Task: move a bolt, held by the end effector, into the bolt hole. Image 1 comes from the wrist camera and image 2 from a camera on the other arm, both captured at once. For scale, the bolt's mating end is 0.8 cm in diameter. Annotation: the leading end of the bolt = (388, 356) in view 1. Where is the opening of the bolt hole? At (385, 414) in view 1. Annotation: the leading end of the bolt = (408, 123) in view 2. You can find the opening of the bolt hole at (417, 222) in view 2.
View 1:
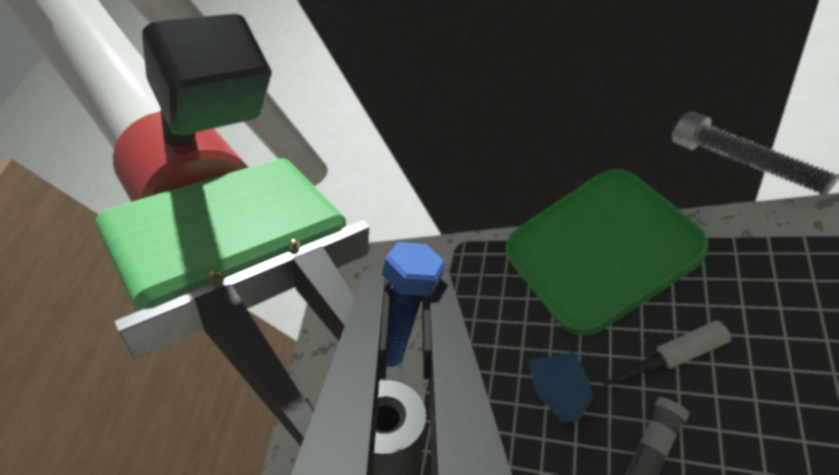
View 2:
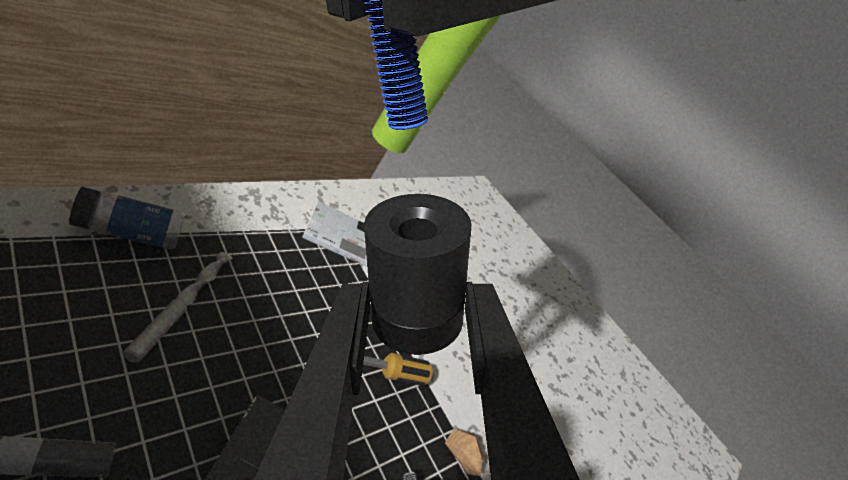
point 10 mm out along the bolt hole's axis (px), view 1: (384, 394)
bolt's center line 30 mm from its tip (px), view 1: (412, 273)
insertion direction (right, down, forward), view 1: [-0.04, 0.80, 0.60]
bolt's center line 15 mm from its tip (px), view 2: (394, 40)
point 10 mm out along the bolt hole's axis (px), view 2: (417, 184)
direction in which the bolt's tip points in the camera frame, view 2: [0.15, 0.84, 0.53]
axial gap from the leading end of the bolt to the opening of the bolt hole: 2.43 cm
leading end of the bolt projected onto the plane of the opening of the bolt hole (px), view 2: (409, 225)
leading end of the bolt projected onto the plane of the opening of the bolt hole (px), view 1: (388, 409)

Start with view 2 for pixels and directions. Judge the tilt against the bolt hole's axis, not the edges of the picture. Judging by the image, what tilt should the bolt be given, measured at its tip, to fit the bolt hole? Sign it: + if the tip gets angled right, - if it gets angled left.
-9°

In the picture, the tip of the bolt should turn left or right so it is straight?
left

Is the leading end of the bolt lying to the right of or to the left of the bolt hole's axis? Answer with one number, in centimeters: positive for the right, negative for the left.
-0.18

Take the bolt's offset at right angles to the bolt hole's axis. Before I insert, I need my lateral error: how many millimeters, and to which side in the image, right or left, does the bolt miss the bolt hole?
1.8 mm, left

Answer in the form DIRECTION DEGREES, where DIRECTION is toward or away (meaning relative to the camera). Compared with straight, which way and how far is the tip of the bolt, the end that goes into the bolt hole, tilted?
toward 7

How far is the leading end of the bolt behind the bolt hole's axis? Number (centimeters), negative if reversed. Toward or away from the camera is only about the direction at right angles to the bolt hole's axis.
-0.08

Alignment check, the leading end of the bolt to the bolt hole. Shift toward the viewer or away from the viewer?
away
